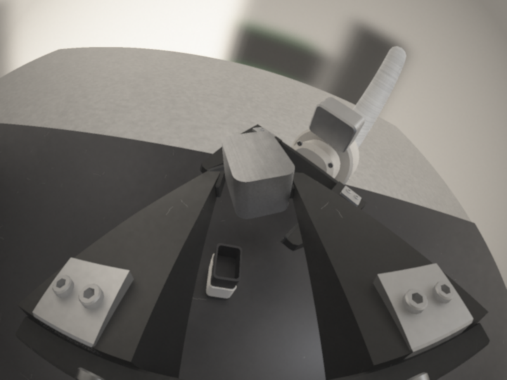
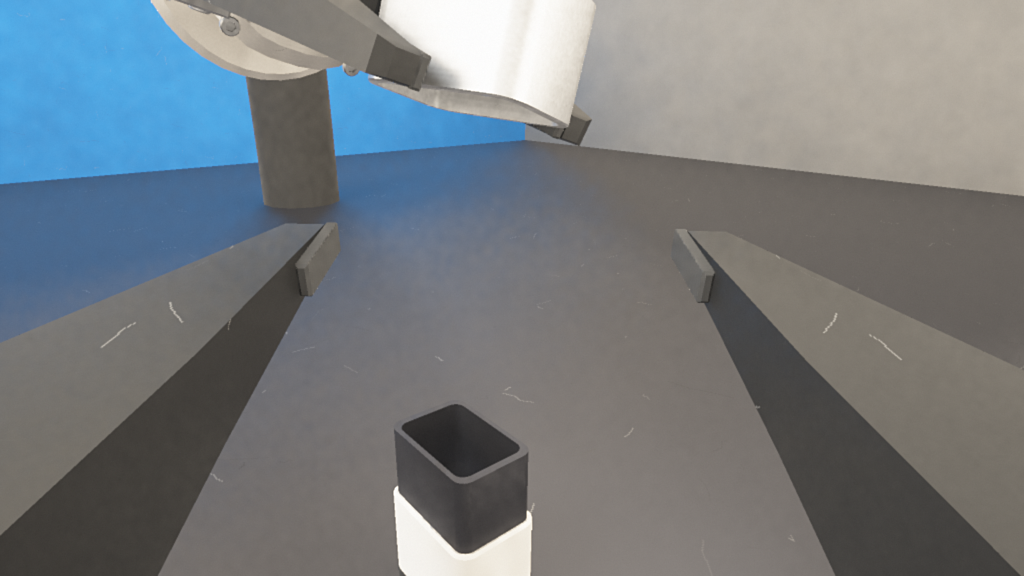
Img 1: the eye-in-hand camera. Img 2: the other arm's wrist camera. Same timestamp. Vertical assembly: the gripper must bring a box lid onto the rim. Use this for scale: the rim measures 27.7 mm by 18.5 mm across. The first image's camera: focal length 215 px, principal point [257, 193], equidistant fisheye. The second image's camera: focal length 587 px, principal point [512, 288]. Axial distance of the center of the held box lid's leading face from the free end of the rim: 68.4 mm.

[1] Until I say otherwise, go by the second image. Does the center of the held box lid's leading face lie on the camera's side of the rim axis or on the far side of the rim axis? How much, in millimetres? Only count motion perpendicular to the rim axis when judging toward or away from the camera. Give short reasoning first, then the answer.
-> The second image: leading end at [468, 104], rim at [459, 437]
The first image: leading end at [254, 189], rim at [228, 261]
Let g be the gap along the axis, d the offset away from the second image's camera, and s the offset to the right in the second image
s ≈ 3.2 mm
In the second image it looks 56.0 mm out along the axis: 0.83 g + 0.56 d - 0.01 s = 56.0
In the first image it looks 34.1 mm out along the axis: 0.47 g - 0.84 d + 0.27 s = 34.1
Solving: g = 68.4 mm, d = -1.3 mm
=> camera's side, 1.3 mm
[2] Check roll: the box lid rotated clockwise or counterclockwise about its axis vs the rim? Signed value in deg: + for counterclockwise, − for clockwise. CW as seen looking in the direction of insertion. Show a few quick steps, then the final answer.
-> Across its leading end, its midline runs from [400, 95] to [547, 116]
Matched to the rim, that would run from [419, 102] to [529, 108]
So it's rolled about 17° counterclockwise
=> 17
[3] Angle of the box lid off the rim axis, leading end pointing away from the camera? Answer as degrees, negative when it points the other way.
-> -10
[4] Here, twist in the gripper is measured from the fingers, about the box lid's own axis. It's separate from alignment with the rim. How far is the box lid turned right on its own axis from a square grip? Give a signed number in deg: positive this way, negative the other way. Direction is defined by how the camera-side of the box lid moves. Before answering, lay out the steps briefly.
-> Across its leading end, its midline runs from [400, 95] to [547, 116]
Square in the fingers, that would run from [419, 102] to [529, 108]
So it's rolled about 17° right
=> 17
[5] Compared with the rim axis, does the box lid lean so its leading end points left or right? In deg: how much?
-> left, 13 degrees
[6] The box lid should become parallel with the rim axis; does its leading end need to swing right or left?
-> right
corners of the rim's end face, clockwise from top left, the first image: [217, 242], [242, 246], [240, 281], [212, 277]
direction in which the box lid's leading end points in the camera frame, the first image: [-0.02, 0.71, 0.71]
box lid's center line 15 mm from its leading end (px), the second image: [486, 15]
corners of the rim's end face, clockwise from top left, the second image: [389, 424], [457, 397], [534, 450], [460, 487]
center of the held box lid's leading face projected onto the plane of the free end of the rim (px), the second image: [473, 440]
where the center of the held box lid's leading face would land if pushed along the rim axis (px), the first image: [226, 257]
